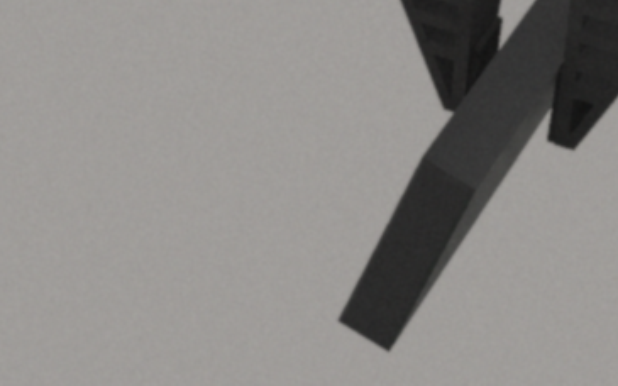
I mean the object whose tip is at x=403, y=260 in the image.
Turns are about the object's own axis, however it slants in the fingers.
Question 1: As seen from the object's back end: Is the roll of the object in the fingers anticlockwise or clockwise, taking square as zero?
anticlockwise
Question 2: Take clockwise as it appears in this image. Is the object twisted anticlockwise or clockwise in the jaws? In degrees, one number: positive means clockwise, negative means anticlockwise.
16
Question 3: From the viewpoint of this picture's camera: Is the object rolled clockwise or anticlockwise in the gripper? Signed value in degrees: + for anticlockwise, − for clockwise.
-16
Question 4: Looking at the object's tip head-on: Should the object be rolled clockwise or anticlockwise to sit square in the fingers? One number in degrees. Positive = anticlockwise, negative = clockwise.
16
